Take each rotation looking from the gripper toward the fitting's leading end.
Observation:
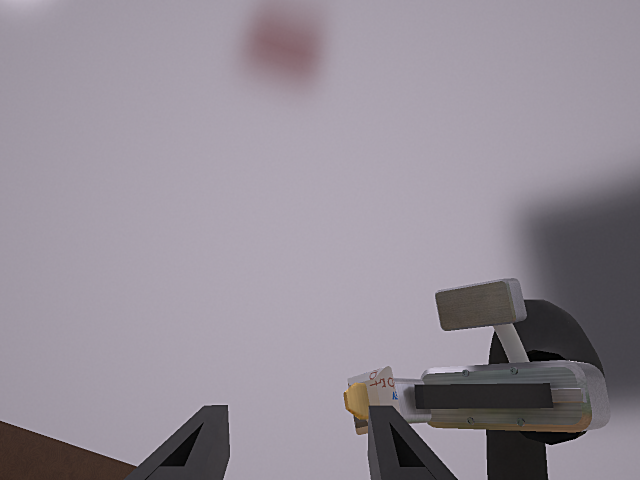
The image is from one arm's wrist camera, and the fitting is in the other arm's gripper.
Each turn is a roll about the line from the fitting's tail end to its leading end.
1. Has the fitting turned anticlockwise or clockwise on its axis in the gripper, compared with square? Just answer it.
Clockwise
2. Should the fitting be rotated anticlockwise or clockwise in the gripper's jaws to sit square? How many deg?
Anticlockwise, 11 degrees
